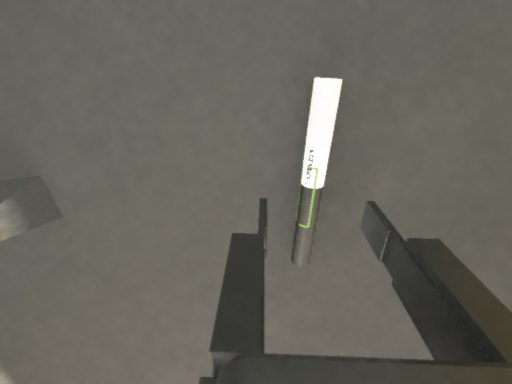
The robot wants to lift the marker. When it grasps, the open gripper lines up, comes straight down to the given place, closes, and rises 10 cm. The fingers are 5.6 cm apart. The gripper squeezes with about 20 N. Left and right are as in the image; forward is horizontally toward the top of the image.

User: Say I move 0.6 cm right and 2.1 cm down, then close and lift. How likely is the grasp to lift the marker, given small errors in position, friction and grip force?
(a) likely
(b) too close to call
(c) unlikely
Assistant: c
